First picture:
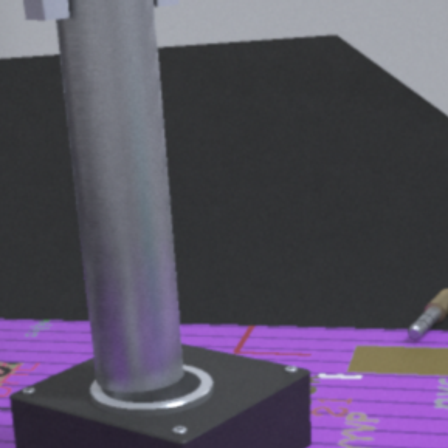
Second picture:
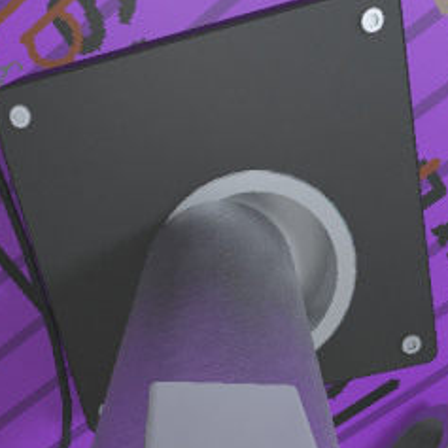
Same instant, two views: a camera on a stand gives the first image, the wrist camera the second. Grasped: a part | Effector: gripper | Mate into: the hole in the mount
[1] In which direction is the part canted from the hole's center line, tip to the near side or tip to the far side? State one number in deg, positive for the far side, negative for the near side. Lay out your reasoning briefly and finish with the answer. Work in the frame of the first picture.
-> Tip at (139, 376)
50 mm back along its center line: (125, 228)
If it were straight, that would be at (129, 229)
The difference has a component of 1.1 px to the far side
At about 0.74 px/mm, that's 1.1 / 0.74 = 1.5 mm
Its back end leans asin(1.5 / 50) = 2° that way, so its tip points to the near side
Final answer: -2

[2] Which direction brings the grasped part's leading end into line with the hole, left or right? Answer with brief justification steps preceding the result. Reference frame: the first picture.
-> Tip at (139, 376), hole at (151, 384)
Gap along the axis ≈ 0.7 mm
Pushed straight in, it lands at (140, 378)
Its miss has a component of 10.7 px left
Scale that way ≈ 3.01 px/mm
Offset = 10.7 / 3.01 = 3.6 mm
Final answer: Right

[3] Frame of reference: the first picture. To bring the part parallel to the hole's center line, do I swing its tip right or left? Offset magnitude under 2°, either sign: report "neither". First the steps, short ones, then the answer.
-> Tip at (139, 376)
50 mm back along its center line: (125, 228)
If it were straight, that would be at (129, 229)
The difference has a component of 3.9 px left
At about 3.15 px/mm, that's 3.9 / 3.15 = 1.2 mm
Its back end leans asin(1.2 / 50) = 1° that way, so its tip points right
Final answer: neither

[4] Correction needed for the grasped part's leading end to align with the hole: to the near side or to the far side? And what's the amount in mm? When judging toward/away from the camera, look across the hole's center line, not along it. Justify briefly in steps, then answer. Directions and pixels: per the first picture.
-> The first picture: tip at (139, 376), hole at (151, 384)
The second picture: tip at (218, 277), hole at (253, 278)
Let g be the gap along the axis, d the offset away from the first picture's camera, and s the offset to the right in the first picture
s ≈ -3.6 mm
In the first picture it looks 2.7 mm out along the axis: 0.93 g + 0.36 d = 2.7
In the second picture it looks -2.0 mm out along the axis: 0.27 g - 0.75 d - 0.61 s = -2.0
Solving: g = 0.6 mm, d = 5.8 mm
Final answer: 5.8 mm to the near side
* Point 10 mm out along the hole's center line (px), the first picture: (149, 355)
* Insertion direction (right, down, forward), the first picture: [0.07, 0.91, 0.42]
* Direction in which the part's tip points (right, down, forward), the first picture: [0.10, 0.92, 0.39]
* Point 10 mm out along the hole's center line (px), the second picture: (256, 293)
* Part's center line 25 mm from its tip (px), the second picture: (217, 317)
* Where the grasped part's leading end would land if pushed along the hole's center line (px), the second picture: (218, 276)
